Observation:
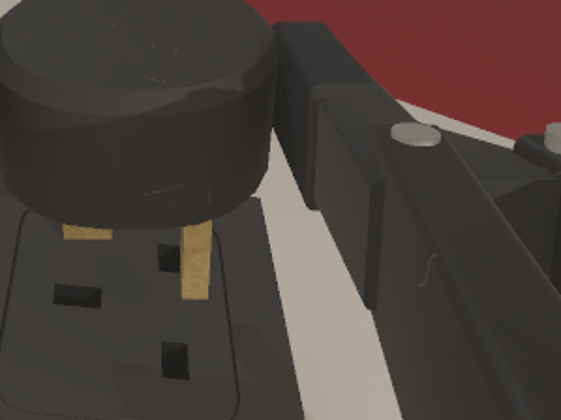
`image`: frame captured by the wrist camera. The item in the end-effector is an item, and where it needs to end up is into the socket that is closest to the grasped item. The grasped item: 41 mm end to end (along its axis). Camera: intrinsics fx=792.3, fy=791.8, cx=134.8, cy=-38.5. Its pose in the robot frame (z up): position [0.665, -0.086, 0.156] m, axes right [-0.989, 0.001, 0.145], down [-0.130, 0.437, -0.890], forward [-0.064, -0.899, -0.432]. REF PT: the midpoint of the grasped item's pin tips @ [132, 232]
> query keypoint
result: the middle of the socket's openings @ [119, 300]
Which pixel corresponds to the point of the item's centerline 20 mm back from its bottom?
[132, 138]
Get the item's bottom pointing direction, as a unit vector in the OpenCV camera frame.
[0.00, 0.90, 0.44]
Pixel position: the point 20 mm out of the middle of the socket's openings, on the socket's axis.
[135, 216]
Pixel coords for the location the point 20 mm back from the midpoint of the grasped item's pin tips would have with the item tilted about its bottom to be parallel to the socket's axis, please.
[151, 138]
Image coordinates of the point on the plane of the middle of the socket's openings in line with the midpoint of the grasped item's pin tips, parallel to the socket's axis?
[119, 301]
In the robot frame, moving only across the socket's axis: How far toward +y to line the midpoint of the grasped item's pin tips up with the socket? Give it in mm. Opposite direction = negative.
-0.2
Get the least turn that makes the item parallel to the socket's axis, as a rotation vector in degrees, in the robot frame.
[0, -8, 0]
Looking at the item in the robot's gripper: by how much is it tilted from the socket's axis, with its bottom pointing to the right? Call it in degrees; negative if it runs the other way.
8
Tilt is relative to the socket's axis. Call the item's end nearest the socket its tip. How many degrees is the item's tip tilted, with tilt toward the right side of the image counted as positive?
8°
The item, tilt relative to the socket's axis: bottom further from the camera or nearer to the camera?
Further
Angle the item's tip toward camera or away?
toward
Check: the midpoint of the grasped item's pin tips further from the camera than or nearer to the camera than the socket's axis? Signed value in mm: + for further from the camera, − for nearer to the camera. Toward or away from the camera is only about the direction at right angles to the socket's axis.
-0.2
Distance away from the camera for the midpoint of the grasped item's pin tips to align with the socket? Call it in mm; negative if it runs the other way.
0.2
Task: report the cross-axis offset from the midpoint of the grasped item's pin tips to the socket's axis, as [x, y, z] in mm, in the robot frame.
[0.0, -0.2, 0.0]
